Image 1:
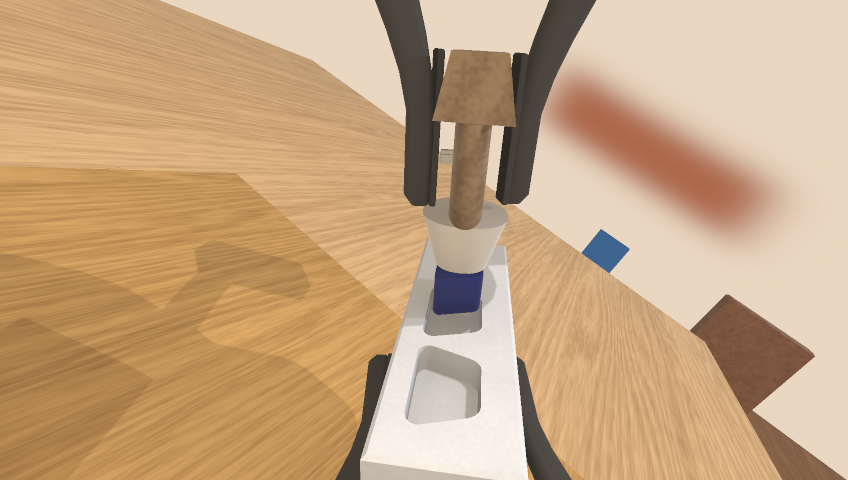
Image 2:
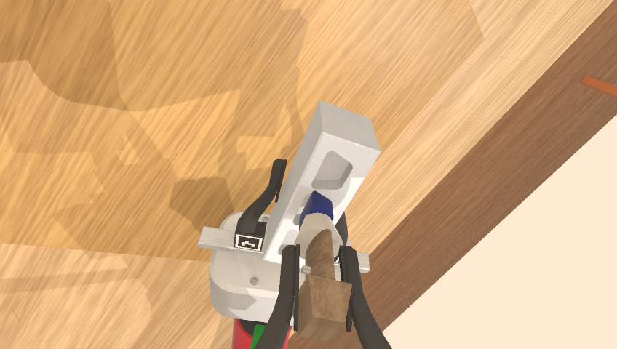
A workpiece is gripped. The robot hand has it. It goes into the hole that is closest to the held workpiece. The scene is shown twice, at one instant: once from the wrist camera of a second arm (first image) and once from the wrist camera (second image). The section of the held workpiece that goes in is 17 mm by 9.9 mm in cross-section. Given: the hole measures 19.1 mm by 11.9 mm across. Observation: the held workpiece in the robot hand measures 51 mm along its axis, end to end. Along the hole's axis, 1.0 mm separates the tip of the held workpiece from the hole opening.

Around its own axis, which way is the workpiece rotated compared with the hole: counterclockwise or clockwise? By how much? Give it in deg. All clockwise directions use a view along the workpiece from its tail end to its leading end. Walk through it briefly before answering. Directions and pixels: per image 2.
Across its leading end, its midline runs from (305, 204) to (327, 210)
Matched to the hole, that would run from (306, 204) to (327, 210)
So it's rolled about 0°
=> 0 degrees
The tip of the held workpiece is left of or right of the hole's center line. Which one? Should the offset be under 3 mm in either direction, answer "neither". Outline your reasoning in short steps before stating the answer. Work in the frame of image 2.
Leading end at (316, 207), hole at (312, 212)
Gap along the axis ≈ 1.0 mm
Pushed straight in, it lands at (316, 205)
Its miss has a component of 4.8 px right
Scale that way ≈ 2.39 px/mm
Offset = 4.8 / 2.39 = 2.0 mm
=> neither
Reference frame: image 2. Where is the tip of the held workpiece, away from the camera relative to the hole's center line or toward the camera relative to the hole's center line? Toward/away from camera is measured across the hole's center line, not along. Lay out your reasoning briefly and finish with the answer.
Image 2: leading end at (316, 207), hole at (312, 212)
Image 1: leading end at (457, 296), hole at (454, 311)
Let g be the gap along the axis, d the offset away from image 2's camera, and s the offset to the right in image 2
s ≈ 2.0 mm
In image 2 it looks -2.2 mm out along the axis: 0.7 g + 0.71 d - 0.01 s = -2.2
In image 1 it looks 3.4 mm out along the axis: 0.83 g - 0.52 d + 0.21 s = 3.4
Solving: g = 1.0 mm, d = -4.1 mm
=> Toward
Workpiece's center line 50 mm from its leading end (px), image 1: (480, 54)
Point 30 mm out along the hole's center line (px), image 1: (467, 177)
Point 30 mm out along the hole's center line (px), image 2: (313, 273)
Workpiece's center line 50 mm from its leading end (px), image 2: (321, 327)
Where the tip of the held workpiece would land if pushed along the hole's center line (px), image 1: (457, 300)
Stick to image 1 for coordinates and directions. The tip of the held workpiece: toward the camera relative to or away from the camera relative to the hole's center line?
Away
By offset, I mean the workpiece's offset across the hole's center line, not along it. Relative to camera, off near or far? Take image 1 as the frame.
Far
